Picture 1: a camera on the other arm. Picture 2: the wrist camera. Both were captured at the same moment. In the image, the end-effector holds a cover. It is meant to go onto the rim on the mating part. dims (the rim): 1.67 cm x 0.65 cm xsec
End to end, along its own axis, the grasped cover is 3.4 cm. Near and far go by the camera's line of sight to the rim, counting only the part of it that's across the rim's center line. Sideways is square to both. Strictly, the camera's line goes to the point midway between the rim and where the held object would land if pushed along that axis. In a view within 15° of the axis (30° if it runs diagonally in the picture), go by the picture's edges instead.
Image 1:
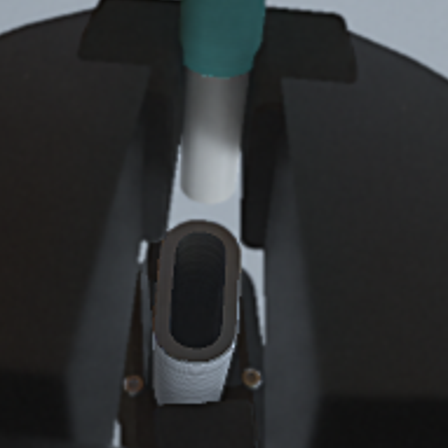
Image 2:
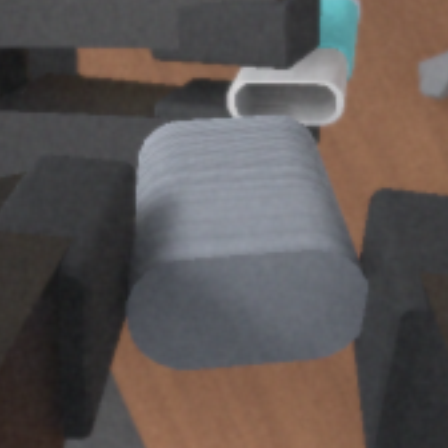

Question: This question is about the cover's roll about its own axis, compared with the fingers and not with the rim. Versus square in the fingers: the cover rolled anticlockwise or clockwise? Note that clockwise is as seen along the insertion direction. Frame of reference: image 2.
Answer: Anticlockwise
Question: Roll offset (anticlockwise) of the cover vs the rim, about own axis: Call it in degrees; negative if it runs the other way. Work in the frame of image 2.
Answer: 0
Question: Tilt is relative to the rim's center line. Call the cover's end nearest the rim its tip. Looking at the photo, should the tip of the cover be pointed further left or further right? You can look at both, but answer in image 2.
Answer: It should be pointed further right.
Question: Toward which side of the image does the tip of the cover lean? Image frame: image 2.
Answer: Left
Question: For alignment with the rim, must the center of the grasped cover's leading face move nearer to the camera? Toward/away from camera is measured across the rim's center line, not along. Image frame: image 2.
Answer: Yes
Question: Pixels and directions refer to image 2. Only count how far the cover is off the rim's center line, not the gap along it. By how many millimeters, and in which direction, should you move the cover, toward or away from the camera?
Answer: 1.8 mm toward the camera
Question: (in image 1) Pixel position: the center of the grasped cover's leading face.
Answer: [198, 288]
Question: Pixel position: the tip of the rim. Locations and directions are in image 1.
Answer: [210, 150]
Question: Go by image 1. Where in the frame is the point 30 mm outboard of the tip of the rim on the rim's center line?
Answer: [199, 289]
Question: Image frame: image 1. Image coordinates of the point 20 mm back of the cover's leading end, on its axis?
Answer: [192, 334]
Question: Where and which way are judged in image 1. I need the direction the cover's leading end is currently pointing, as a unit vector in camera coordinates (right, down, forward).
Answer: [0.16, -0.56, -0.81]
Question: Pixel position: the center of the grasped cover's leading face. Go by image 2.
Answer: [228, 161]
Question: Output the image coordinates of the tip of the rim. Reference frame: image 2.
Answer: [285, 102]
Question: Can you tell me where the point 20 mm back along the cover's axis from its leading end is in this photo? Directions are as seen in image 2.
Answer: [238, 238]
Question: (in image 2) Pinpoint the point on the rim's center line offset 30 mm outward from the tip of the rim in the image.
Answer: [259, 184]
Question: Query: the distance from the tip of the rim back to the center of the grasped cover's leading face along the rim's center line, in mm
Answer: 22.7
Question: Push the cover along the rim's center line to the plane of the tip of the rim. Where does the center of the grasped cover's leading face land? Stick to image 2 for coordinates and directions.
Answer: [252, 103]
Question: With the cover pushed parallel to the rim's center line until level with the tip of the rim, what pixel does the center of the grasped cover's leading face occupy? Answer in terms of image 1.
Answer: [206, 179]
